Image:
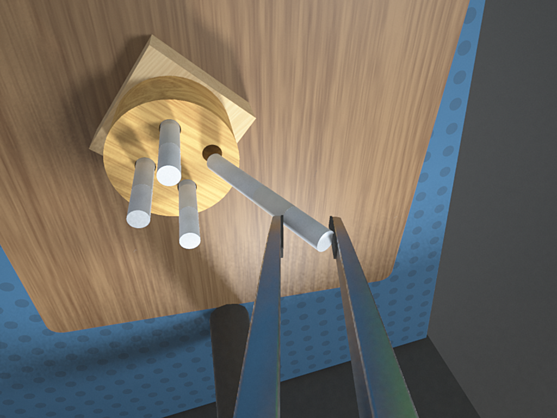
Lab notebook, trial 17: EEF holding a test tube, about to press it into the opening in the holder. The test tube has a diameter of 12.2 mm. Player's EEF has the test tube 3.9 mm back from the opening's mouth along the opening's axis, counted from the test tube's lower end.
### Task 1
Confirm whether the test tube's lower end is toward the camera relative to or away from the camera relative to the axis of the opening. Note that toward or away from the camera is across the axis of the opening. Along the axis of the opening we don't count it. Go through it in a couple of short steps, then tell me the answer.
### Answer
Tip at (213, 161), opening at (212, 153)
Gap along the axis ≈ 3.9 mm
Pushed straight in, it lands at (213, 158)
Its miss has a component of 5.3 px away from the camera
Scale that way ≈ 1.28 px/mm
Offset = 5.3 / 1.28 = 4.1 mm
Answer: away
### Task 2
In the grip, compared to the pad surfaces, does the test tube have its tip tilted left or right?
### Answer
left
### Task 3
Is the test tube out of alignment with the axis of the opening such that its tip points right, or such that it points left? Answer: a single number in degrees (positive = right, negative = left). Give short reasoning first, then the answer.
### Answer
Tip at (213, 161)
50 mm back along its center line: (256, 191)
If it were straight, that would be at (220, 201)
The difference has a component of 37.1 px right
At about 1.67 px/mm, that's 37.1 / 1.67 = 22.2 mm
Its back end leans asin(22.2 / 50) = 26° that way, so its tip points left
Answer: -26
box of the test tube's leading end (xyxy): [206, 153, 220, 168]
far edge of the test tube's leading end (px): (214, 168)
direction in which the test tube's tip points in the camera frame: [-0.63, -0.45, 0.63]
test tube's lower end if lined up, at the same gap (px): (212, 156)
